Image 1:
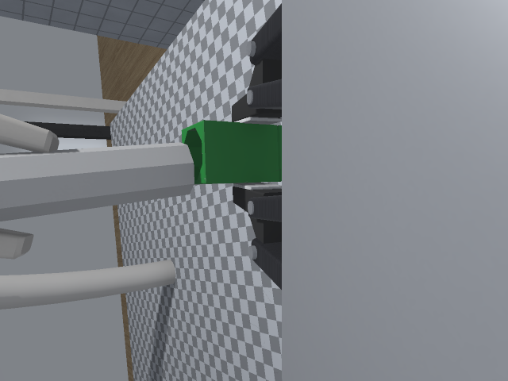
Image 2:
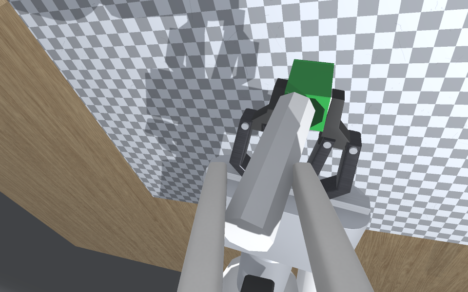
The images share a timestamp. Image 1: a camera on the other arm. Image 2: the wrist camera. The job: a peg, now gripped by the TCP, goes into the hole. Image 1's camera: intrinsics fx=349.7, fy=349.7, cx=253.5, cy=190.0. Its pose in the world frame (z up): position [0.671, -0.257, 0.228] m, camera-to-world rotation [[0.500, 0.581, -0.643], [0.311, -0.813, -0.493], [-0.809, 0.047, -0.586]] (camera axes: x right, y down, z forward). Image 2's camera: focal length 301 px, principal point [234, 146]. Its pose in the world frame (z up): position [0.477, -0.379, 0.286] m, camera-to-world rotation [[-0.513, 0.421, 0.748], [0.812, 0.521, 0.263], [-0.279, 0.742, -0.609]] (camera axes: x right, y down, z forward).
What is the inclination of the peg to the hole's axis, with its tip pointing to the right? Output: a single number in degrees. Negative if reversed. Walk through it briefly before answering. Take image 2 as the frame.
Tip at [294, 109]
50 mm back along its center line: [266, 181]
If it were straight, that would be at [277, 184]
The difference has a component of 11.6 px to the left
At about 2.55 px/mm, that's 11.6 / 2.55 = 4.5 mm
Its tail end leans asin(4.5 / 50) = 5° that way, so its tip points to the right
=> 5
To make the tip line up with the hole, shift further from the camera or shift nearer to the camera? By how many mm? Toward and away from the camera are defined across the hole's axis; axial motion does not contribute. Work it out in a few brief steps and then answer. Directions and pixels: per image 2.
Image 2: tip at [294, 109], hole at [304, 112]
Image 1: tip at [184, 168], hole at [192, 154]
Let g be the gap along the axis, d the offset away from image 2's camera, and s the offset to the right in image 2
s ≈ -5.0 mm
In image 2 it looks -1.1 mm out along the axis: 0.61 g + 0.79 d + 0.02 s = -1.1
In image 1 it looks 2.8 mm out along the axis: 0.93 g - 0.36 d + 0.02 s = 2.8
Solving: g = 2.0 mm, d = -2.8 mm
=> Further, 2.8 mm
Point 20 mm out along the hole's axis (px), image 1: [137, 154]
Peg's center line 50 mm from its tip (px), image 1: [30, 184]
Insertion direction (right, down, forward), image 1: [0.86, -0.04, 0.51]
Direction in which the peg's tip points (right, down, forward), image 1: [0.85, -0.13, 0.50]
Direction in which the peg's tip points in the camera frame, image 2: [0.36, -0.66, 0.66]
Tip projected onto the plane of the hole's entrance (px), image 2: [295, 106]
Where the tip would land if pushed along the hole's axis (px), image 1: [189, 168]
